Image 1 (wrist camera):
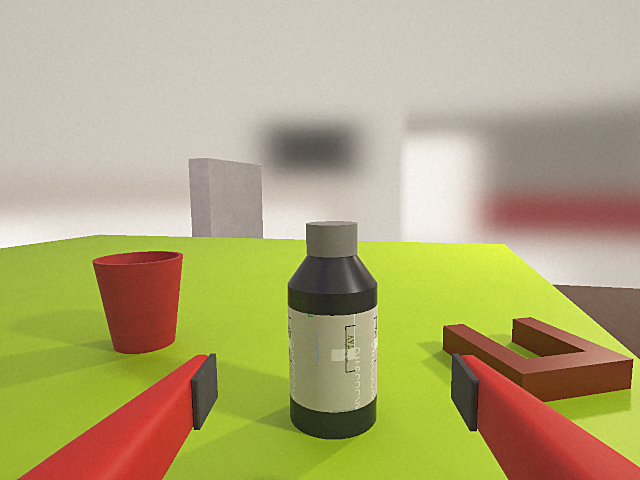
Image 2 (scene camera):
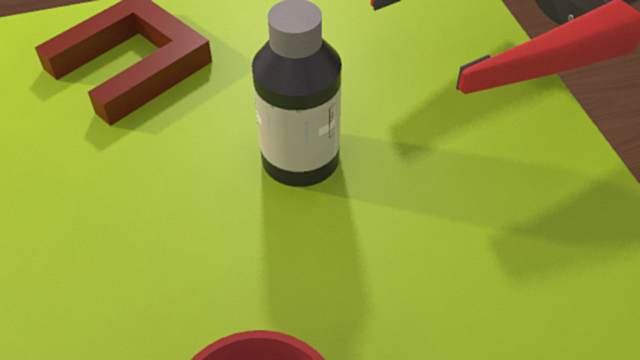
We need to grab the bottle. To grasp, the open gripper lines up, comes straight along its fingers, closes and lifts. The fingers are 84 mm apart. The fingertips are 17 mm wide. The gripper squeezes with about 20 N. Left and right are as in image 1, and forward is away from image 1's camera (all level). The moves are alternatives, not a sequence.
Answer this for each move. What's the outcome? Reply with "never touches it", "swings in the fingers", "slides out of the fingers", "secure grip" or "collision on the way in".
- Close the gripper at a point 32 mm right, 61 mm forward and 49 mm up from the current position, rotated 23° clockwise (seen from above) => collision on the way in
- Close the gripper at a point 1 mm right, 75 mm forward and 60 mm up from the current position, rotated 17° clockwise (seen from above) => never touches it
